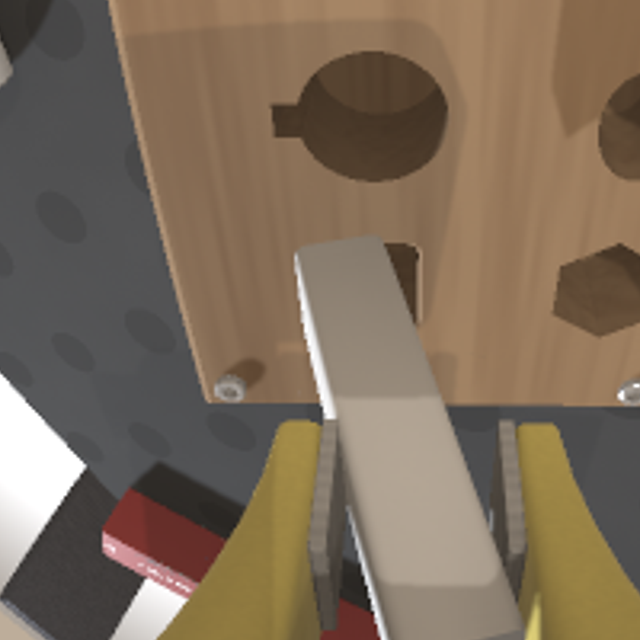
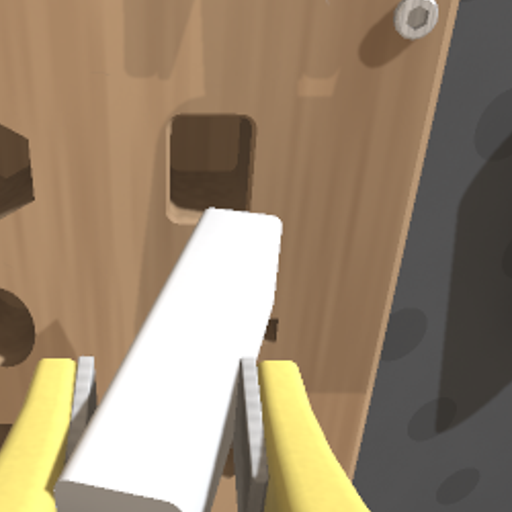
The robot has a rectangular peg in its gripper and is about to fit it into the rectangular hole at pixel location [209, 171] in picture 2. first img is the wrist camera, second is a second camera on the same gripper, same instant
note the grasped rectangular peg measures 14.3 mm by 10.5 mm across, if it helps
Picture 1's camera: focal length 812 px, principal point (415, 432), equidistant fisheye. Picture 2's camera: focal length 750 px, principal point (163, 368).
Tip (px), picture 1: (342, 286)
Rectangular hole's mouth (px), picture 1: (378, 288)
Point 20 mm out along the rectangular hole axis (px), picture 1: (371, 398)
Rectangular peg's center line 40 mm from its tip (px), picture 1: (427, 572)
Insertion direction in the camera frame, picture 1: [0.01, -0.78, 0.63]
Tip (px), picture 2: (238, 261)
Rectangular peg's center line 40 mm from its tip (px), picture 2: (155, 464)
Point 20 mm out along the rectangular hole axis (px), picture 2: (216, 240)
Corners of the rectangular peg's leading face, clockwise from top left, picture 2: (201, 206), (283, 216), (272, 312), (198, 301)
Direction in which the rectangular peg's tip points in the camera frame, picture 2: [0.27, -0.58, 0.77]
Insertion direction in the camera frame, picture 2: [0.01, -0.61, 0.79]
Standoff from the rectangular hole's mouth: 9.5 mm
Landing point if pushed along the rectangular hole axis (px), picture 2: (233, 228)
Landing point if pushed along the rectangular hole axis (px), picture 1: (347, 239)
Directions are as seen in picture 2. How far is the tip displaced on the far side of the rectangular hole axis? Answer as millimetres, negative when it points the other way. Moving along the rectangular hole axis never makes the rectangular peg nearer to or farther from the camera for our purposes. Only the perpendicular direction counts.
9.0
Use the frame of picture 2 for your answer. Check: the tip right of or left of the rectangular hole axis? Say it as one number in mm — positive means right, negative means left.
2.3
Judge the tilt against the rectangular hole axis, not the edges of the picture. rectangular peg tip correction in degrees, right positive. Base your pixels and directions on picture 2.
-15
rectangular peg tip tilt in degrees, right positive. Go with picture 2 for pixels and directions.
15
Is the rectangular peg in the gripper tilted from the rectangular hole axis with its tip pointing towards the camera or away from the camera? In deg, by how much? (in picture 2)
Away, 3°
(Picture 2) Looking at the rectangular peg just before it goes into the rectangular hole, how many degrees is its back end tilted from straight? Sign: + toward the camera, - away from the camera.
+3°
